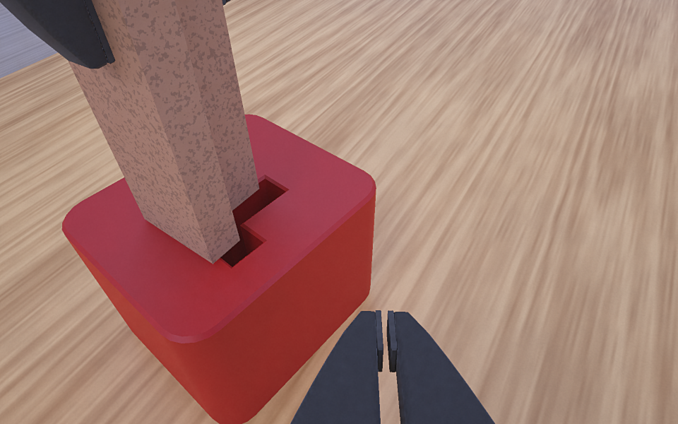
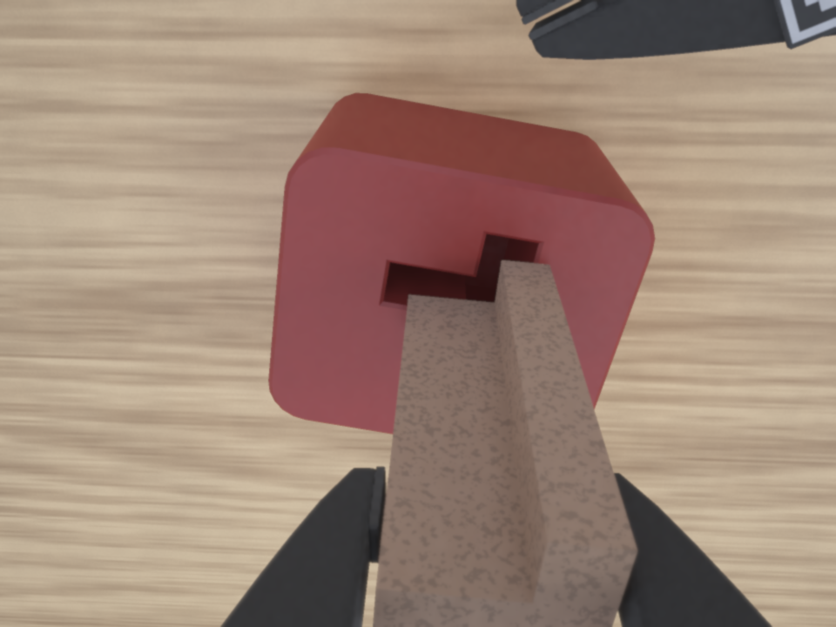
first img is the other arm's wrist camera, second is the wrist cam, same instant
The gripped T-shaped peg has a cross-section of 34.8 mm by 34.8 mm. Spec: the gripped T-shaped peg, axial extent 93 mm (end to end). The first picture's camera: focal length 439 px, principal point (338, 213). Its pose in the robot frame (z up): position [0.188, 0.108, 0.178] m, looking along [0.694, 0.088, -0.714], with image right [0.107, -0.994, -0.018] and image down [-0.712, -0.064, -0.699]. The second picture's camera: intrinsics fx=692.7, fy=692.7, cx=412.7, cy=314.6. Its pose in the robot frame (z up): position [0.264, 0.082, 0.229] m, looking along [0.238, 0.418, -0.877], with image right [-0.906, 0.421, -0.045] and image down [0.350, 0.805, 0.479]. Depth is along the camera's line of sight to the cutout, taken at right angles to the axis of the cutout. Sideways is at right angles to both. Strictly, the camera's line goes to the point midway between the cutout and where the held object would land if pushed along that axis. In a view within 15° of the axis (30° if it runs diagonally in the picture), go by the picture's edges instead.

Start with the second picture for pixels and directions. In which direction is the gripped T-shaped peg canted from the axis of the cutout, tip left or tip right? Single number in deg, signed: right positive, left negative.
0

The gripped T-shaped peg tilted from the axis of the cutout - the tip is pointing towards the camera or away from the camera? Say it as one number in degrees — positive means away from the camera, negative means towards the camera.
0

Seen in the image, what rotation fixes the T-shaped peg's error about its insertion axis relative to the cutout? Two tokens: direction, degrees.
clockwise 5

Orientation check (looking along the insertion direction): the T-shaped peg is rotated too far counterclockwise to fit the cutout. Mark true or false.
True

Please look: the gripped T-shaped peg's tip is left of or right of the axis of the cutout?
right

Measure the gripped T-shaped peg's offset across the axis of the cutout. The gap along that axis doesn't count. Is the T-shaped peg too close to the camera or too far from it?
Too far

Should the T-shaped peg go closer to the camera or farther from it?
Closer
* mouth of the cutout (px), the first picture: (238, 208)
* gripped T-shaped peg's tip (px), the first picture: (215, 210)
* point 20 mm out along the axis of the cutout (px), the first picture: (227, 165)
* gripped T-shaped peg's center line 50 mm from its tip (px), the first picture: (175, 82)
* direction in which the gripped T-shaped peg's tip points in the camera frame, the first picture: [0.02, 0.70, 0.71]
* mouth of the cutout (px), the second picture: (454, 295)
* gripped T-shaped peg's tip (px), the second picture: (472, 318)
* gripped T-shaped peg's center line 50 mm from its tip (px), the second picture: (480, 438)
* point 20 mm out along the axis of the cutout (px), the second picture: (454, 334)
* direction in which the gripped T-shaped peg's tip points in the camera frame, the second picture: [0.05, -0.48, 0.88]
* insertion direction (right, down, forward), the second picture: [0.05, -0.48, 0.88]
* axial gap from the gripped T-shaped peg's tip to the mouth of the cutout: 0.6 mm
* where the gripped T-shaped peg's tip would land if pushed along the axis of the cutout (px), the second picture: (472, 317)
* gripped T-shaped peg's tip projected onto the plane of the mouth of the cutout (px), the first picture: (215, 211)
